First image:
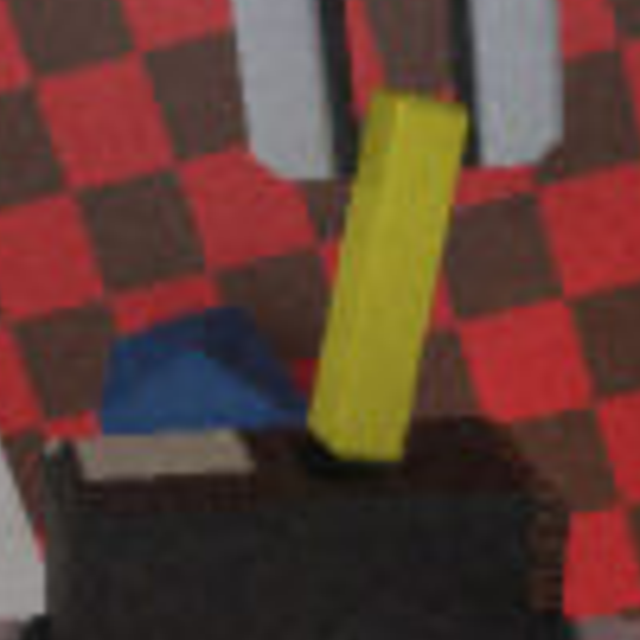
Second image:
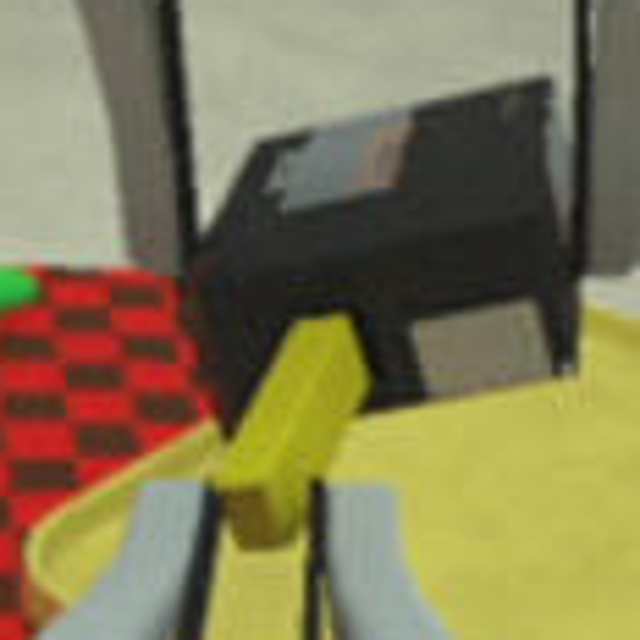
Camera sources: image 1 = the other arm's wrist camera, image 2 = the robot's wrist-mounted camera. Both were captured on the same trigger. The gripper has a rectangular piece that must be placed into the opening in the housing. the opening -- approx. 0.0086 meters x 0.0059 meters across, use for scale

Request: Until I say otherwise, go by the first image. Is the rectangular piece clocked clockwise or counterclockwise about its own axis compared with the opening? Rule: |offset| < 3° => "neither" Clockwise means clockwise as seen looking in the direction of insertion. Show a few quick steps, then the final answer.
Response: Across its leading end, its midline runs from (323, 443) to (381, 450)
Matched to the opening, that would run from (323, 443) to (381, 450)
So it's rolled about 0°
=> neither
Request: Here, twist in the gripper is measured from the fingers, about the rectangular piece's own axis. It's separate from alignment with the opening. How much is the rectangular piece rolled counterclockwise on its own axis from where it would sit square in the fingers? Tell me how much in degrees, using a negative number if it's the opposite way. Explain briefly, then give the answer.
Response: Across its leading end, its midline runs from (323, 443) to (381, 450)
Square in the fingers, that would run from (323, 441) to (382, 453)
So it's rolled about 19° counterclockwise
=> 19
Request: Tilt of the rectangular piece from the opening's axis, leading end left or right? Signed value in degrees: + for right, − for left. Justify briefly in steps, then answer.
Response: Leading end at (352, 447)
20 mm back along its center line: (401, 197)
If it were straight, that would be at (361, 202)
The difference has a component of 40.4 px right
At about 13.13 px/mm, that's 40.4 / 13.13 = 3.1 mm
Its back end leans asin(3.1 / 20) = 9° that way, so its leading end points left
=> -9
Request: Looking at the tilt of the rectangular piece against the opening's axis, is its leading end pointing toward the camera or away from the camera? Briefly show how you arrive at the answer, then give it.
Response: If it were straight, the rectangular piece would be seen about 67° from end-on
It's seen about 78° from end-on
Its back end leans 78 - 67 = 11° away from the camera, so its leading end points toward the camera
=> Toward
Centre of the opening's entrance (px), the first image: (335, 458)
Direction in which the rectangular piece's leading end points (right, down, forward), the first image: [-0.19, 0.95, 0.23]
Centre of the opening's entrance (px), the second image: (348, 347)
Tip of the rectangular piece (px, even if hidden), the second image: (333, 350)
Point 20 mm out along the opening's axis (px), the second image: (322, 432)
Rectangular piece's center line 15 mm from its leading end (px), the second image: (291, 436)
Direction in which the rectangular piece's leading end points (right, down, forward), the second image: [0.24, -0.56, 0.80]
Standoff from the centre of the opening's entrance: 1.1 mm
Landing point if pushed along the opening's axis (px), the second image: (335, 346)
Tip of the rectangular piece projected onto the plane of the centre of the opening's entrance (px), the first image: (352, 459)
